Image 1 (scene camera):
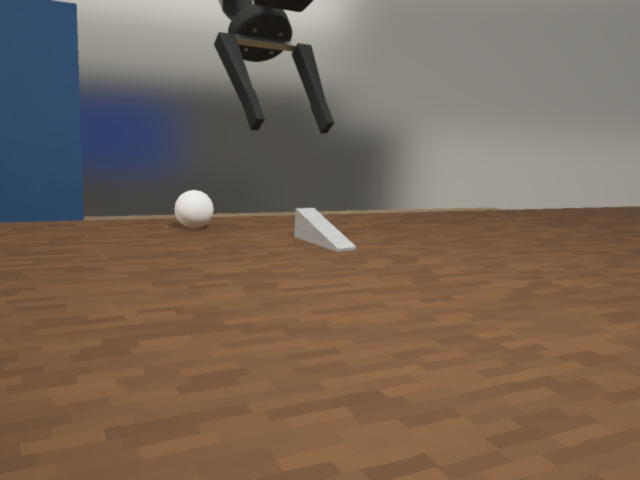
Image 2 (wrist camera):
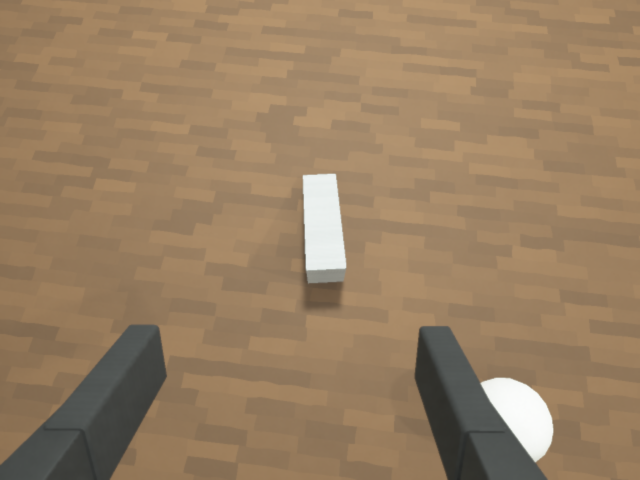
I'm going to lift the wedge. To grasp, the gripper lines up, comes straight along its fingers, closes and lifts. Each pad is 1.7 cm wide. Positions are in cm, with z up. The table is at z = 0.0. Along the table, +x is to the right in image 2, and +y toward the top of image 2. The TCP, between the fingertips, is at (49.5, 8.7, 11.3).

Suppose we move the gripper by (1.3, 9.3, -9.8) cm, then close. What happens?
It's held firmly, and lifts cleanly.

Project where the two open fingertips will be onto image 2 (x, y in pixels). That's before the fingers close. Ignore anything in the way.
(263, 209) and (389, 210)

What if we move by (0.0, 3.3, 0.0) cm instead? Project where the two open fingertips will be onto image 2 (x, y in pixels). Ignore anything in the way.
(177, 250) and (408, 251)

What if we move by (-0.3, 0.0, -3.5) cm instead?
(190, 358) and (389, 359)

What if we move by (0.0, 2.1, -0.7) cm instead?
(179, 290) and (406, 291)

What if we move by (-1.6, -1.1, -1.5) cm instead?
(127, 390) and (360, 391)

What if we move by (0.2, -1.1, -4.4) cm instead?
(205, 387) and (399, 388)

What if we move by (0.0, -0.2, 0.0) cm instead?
(163, 357) and (416, 358)

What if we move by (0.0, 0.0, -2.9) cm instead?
(192, 357) and (398, 358)
